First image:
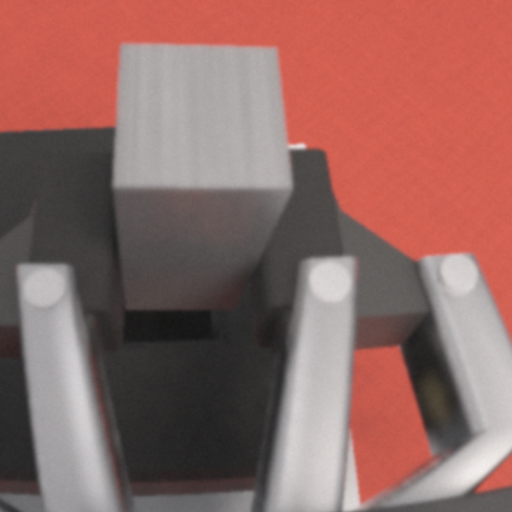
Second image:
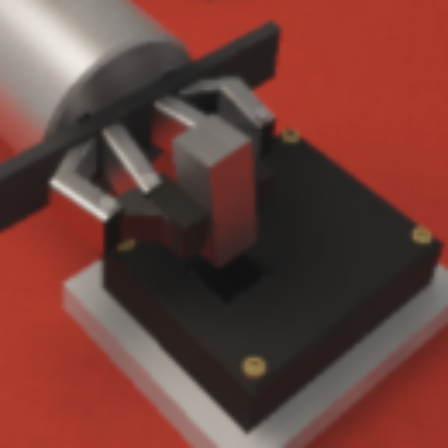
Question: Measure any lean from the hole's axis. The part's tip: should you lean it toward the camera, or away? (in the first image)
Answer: toward
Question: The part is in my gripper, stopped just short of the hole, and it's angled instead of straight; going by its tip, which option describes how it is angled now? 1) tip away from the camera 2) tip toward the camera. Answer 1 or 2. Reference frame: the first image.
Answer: 1
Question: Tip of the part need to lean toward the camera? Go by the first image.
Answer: Yes
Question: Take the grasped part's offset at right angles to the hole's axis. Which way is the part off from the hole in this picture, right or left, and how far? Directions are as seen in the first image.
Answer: Right, 3 mm
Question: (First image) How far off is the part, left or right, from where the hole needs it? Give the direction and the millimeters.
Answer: 3 mm right
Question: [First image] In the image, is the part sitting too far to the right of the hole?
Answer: Yes
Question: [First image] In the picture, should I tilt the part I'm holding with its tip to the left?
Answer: No
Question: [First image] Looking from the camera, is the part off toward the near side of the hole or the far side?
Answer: Near side
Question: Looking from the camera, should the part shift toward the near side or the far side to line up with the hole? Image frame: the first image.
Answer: Far side
